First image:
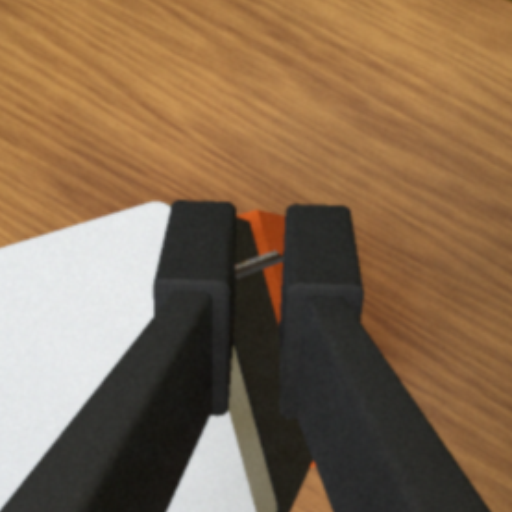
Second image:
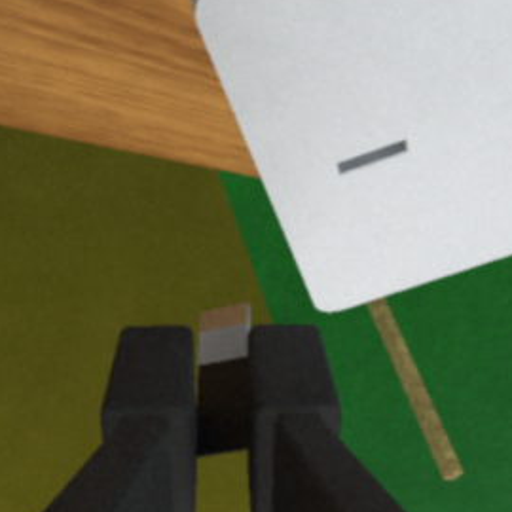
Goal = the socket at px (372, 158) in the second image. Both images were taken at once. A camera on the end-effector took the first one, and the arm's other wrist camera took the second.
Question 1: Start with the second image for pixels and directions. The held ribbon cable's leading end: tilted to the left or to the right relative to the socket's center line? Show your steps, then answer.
Leading end at [225, 309]
20 mm back along its center line: [221, 418]
If it were straight, that would be at [250, 418]
The difference has a component of 26.2 px to the left
At about 6.62 px/mm, that's 26.2 / 6.62 = 4.0 mm
Its tail end leans asin(4.0 / 20) = 12° that way, so its leading end points to the right
Answer: right
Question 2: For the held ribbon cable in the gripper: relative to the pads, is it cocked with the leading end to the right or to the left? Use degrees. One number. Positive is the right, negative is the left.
2
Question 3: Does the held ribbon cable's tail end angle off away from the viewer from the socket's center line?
no
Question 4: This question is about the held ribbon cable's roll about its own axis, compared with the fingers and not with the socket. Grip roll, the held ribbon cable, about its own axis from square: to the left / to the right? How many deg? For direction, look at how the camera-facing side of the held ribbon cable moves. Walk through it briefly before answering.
Across its leading end, its midline runs from [201, 314] to [249, 303]
Square in the fingers, that would run from [199, 308] to [250, 309]
So it's rolled about 22° to the left
Answer: left, 22°
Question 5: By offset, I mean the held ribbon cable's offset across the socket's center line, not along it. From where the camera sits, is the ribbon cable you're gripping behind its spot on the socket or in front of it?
Behind
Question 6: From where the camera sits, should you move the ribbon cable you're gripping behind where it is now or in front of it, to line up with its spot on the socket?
In front
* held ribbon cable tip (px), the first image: [255, 260]
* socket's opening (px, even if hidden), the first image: [148, 397]
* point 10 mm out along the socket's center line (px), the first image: [131, 406]
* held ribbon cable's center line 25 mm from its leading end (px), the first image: [260, 267]
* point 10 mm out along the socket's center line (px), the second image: [393, 214]
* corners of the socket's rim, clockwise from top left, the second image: [337, 164], [405, 140], [407, 152], [340, 175]
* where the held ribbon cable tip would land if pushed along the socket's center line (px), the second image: [222, 294]
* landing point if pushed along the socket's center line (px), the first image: [257, 260]
